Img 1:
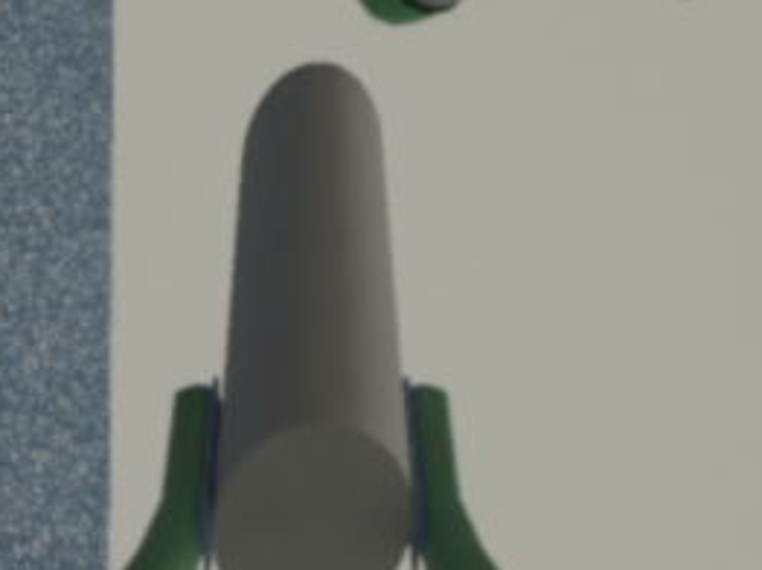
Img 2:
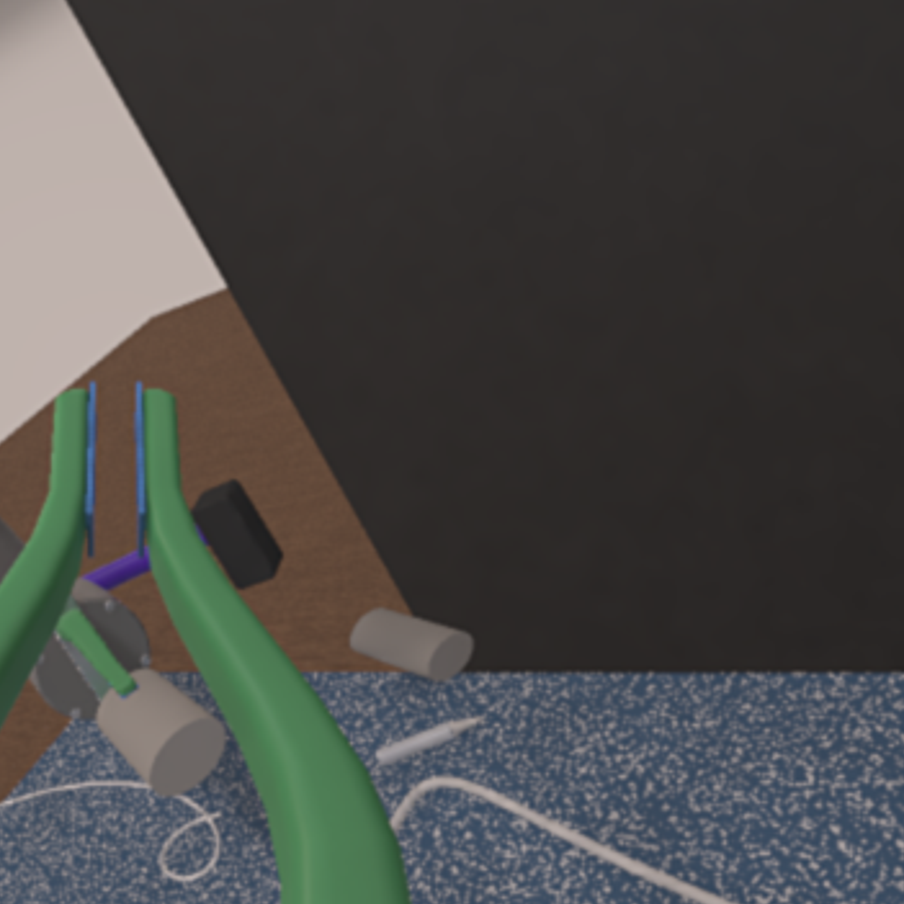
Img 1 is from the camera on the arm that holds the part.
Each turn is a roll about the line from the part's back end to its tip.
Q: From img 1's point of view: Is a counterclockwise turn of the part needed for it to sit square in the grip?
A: yes
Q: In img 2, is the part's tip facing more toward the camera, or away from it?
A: toward
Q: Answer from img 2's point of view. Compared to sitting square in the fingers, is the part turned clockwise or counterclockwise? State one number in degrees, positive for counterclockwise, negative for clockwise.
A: +6
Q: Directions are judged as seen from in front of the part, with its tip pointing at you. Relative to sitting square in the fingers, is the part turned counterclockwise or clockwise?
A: counterclockwise
